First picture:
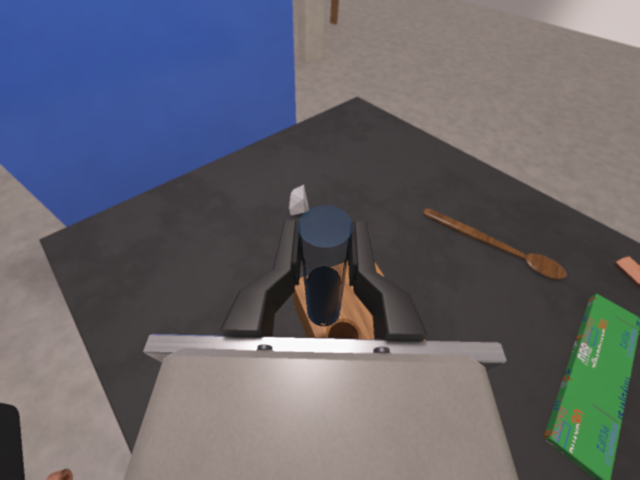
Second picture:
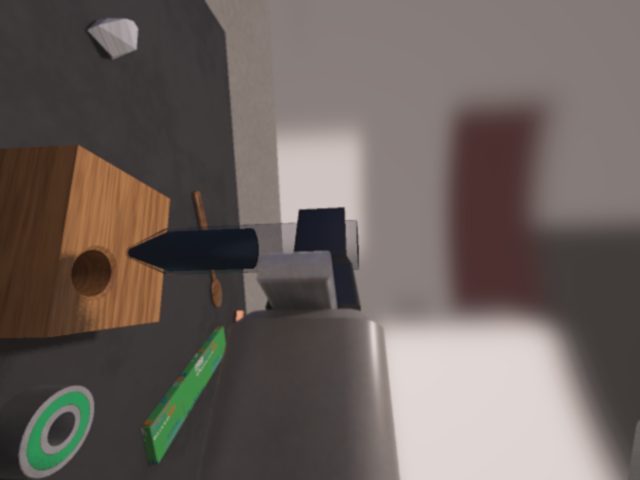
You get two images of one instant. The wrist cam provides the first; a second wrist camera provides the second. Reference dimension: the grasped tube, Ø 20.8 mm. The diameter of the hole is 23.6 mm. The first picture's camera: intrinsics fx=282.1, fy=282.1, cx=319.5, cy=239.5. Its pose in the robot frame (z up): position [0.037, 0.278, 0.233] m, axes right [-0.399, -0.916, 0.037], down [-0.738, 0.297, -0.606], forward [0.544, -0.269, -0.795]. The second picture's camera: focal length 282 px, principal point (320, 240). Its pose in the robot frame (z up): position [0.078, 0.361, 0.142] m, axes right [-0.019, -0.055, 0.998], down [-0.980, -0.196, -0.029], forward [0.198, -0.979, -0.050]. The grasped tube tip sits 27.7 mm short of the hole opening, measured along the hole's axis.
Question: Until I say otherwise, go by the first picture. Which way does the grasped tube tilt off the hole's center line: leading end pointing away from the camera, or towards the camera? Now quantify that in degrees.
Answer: away, 2 degrees
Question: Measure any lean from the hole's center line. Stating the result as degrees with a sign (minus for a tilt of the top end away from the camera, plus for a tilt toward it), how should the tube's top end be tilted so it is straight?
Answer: -2°
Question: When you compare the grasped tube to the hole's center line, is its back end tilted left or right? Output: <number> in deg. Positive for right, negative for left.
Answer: -2
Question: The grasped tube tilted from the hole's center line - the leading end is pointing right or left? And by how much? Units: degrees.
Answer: right, 2 degrees
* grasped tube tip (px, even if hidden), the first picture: (323, 321)
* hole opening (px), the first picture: (343, 335)
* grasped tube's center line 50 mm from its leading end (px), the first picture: (324, 287)
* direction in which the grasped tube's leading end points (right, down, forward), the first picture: [0.00, 0.59, 0.81]
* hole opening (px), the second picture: (96, 272)
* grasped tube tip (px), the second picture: (130, 252)
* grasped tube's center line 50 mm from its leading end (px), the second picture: (237, 248)
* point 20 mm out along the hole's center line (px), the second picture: (135, 271)
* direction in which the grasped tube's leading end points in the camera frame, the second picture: [-0.99, 0.04, 0.09]
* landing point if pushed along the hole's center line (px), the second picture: (71, 254)
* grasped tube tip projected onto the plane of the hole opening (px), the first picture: (321, 334)
